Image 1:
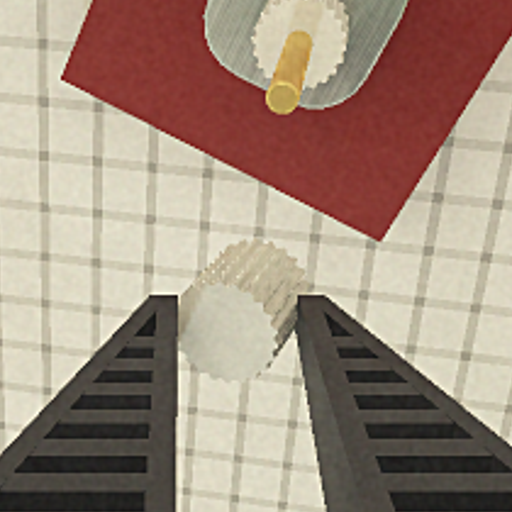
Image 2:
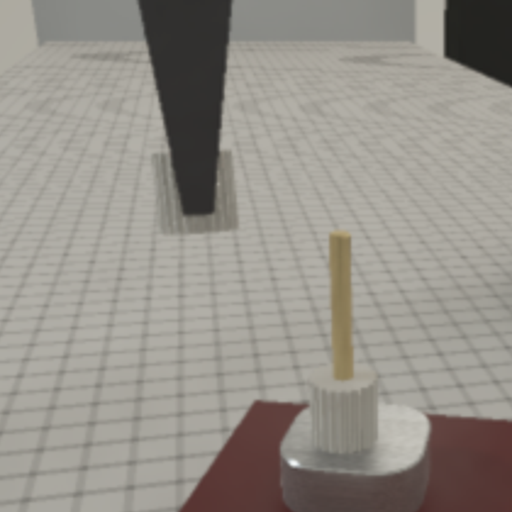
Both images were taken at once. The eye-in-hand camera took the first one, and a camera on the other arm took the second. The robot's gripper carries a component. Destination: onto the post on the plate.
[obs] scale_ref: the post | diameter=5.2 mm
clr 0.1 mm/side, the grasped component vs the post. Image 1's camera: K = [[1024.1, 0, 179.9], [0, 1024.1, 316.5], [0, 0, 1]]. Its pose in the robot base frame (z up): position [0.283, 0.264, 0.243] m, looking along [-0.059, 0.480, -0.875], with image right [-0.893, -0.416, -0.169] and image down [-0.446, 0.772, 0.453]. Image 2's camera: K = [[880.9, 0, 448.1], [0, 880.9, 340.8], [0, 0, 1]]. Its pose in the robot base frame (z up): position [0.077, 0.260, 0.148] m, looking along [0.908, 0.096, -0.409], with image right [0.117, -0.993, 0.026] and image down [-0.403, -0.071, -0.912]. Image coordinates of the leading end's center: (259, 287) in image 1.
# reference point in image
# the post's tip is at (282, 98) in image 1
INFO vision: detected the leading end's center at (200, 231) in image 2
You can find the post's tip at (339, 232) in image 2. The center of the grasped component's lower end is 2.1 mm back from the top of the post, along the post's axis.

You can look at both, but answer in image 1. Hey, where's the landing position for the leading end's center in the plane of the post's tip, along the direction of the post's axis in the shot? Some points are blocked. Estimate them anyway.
(260, 281)
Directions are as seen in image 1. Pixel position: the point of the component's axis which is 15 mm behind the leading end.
(229, 326)
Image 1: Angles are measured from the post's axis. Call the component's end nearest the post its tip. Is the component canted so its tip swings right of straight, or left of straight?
Right
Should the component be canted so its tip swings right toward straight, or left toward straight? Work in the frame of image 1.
Left
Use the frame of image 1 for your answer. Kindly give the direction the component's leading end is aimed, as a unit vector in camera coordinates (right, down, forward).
[0.38, -0.43, 0.82]
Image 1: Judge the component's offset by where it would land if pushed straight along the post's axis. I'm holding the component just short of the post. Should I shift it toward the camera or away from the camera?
I should shift it toward the camera.
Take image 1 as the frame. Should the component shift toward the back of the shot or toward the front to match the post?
Toward the front
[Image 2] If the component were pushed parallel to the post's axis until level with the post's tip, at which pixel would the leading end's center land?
(200, 239)
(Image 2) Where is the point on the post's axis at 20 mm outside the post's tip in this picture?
(337, 148)
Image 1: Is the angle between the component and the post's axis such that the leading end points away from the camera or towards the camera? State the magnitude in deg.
towards, 3.0°
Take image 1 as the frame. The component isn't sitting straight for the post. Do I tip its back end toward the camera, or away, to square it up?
Toward
